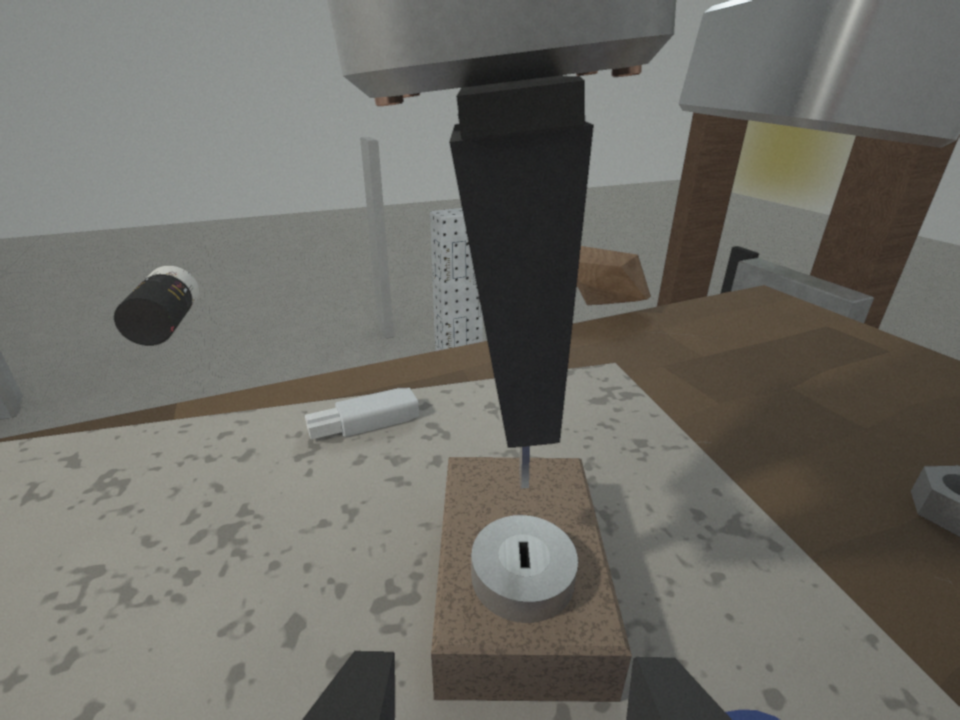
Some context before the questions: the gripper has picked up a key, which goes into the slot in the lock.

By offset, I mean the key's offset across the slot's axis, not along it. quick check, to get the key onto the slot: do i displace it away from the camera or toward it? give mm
toward the camera, 13.5 mm

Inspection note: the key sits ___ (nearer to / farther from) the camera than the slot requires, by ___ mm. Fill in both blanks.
Farther from, 13.5 mm

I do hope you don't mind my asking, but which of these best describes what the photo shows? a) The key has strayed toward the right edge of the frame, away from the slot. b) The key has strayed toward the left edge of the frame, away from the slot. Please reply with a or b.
b

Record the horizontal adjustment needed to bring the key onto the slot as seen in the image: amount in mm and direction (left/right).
1.6 mm right

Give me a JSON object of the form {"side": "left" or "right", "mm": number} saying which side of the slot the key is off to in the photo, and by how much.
{"side": "left", "mm": 1.6}
